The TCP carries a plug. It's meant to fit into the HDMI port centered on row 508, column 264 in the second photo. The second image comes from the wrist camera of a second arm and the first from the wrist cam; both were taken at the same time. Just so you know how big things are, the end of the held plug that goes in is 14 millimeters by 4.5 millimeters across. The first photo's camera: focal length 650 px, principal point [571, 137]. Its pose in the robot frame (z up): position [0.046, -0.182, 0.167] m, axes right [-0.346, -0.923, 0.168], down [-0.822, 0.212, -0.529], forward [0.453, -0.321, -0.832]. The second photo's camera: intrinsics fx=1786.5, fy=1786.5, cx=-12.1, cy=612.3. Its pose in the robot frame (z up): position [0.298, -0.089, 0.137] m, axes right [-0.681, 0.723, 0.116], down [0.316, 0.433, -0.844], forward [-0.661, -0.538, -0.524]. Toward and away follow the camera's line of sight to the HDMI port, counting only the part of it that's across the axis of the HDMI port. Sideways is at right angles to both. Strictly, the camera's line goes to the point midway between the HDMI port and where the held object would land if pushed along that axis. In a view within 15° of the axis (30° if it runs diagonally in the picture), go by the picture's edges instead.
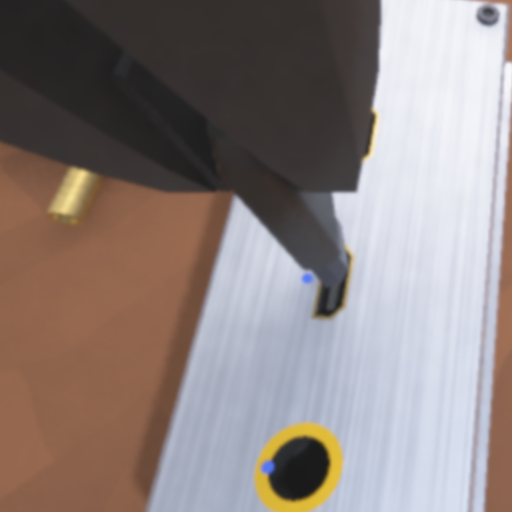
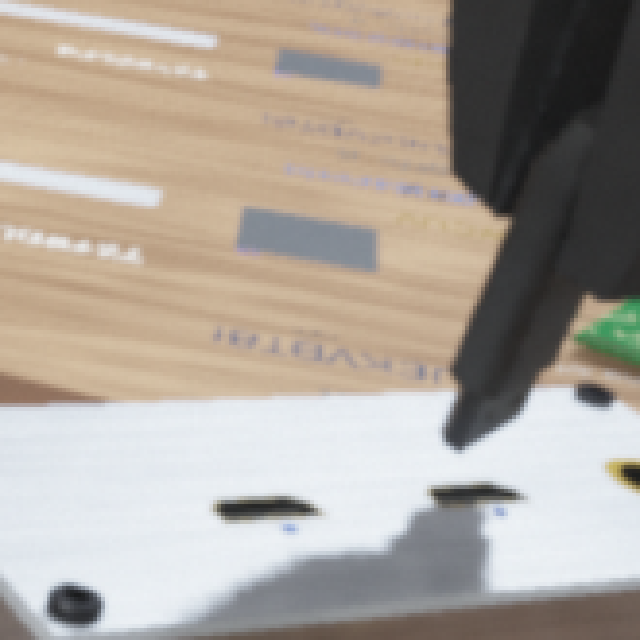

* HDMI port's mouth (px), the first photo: [362, 133]
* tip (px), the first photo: [333, 251]
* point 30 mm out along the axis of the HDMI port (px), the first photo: [344, 56]
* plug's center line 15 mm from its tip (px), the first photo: [304, 212]
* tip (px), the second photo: [475, 426]
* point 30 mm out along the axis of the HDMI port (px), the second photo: [333, 273]
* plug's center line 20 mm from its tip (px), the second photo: [533, 295]
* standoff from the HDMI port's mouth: 9 mm
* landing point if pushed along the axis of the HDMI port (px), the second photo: [453, 492]
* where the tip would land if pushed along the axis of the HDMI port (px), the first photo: [340, 266]

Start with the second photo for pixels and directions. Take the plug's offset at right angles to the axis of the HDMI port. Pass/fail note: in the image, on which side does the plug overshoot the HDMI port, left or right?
Right

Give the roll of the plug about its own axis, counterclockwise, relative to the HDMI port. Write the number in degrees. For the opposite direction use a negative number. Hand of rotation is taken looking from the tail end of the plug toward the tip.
19

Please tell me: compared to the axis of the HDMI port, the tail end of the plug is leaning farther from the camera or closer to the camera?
closer

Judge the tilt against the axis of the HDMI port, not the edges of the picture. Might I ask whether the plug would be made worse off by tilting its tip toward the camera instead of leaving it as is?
No

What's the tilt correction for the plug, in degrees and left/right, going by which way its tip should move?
3° right

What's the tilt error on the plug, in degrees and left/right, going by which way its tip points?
3° left

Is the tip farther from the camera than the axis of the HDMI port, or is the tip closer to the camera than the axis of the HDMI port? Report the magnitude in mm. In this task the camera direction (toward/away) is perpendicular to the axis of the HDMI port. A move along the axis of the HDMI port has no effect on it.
22 mm farther
